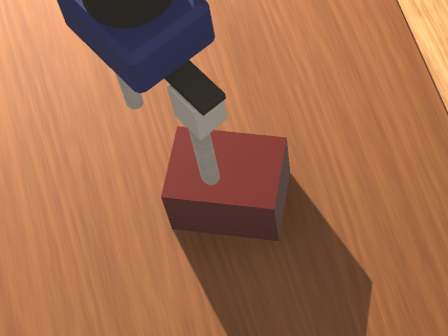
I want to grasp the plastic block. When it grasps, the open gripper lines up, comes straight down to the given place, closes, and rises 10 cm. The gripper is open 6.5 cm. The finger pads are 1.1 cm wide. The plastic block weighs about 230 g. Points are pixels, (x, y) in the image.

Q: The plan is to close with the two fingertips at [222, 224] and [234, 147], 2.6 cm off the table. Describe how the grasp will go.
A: It's held firmly, and lifts cleanly.
